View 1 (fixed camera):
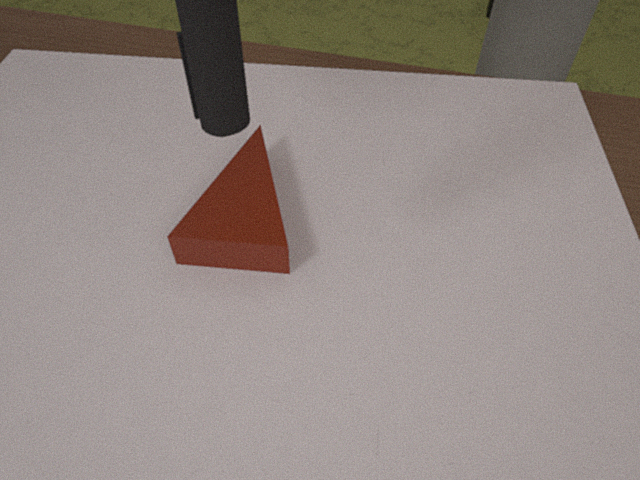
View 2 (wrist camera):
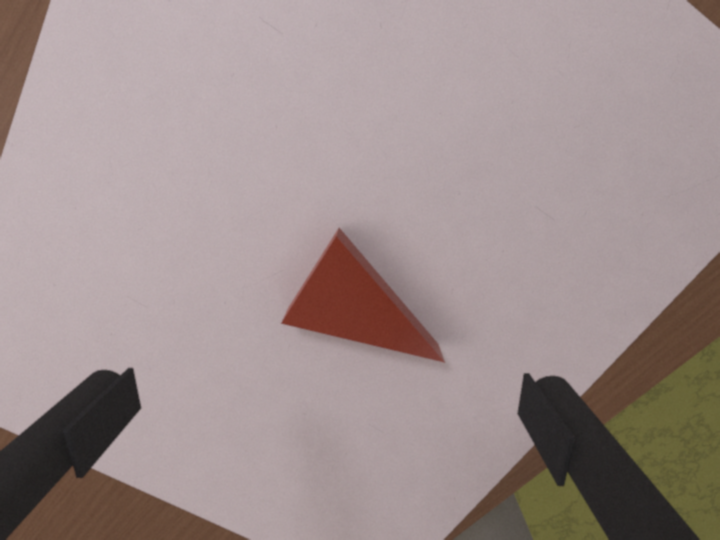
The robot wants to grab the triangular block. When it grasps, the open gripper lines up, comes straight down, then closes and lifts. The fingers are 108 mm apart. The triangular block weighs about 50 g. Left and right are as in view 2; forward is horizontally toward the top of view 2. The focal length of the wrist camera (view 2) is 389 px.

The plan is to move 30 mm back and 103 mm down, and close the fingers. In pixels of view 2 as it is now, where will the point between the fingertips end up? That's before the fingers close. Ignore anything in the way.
(347, 323)

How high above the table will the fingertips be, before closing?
14 mm

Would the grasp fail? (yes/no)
no
